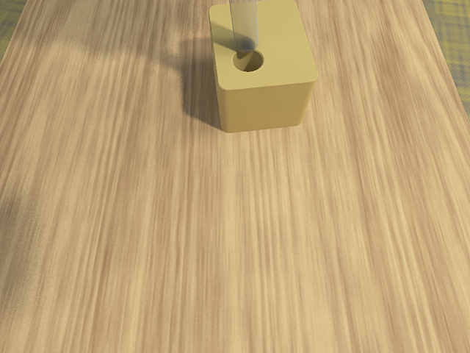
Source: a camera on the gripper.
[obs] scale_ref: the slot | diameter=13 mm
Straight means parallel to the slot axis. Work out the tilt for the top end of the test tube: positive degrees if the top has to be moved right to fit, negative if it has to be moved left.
+6°
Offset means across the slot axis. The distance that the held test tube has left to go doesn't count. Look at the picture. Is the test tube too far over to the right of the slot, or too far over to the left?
left
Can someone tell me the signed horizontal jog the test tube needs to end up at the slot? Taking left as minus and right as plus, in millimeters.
+0.7 mm
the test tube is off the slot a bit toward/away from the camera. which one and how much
away, 7.7 mm
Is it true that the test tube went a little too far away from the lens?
Yes
